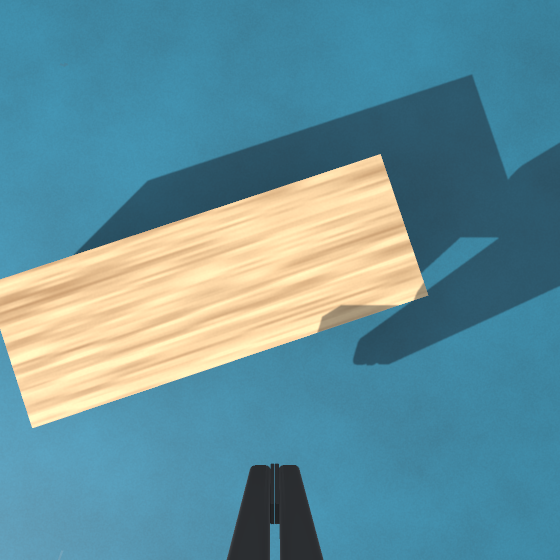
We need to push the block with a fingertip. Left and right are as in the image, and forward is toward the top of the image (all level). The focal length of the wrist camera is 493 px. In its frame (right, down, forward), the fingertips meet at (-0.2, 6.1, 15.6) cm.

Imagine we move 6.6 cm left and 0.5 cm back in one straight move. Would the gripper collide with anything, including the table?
No.

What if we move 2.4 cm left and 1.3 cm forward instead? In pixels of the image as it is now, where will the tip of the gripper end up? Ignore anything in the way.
(200, 431)

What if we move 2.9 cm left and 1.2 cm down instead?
(188, 460)

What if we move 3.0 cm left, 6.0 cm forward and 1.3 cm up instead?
(171, 284)

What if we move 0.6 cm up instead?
(274, 480)

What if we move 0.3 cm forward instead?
(274, 465)
